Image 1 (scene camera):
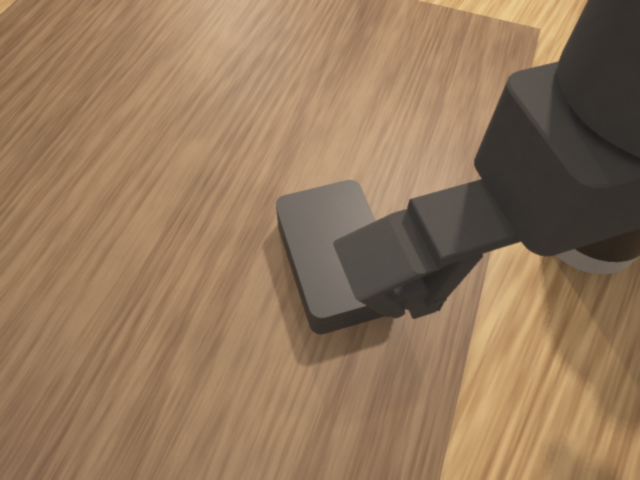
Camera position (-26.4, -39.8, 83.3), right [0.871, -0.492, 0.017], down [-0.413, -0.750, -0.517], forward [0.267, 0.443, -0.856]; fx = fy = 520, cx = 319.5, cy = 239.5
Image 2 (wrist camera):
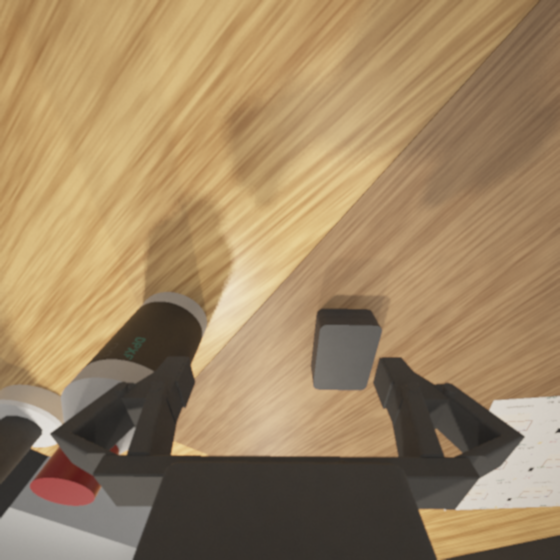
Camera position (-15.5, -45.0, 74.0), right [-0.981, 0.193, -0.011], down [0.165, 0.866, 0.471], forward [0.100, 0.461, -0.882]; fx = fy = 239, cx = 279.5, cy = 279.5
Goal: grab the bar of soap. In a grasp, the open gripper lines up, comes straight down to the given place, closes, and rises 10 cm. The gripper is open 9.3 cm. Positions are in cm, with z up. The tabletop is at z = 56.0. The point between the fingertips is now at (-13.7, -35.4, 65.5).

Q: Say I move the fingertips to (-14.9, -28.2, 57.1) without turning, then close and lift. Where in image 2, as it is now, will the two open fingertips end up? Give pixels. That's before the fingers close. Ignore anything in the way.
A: (260, 349) and (358, 349)

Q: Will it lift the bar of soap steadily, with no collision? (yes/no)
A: no
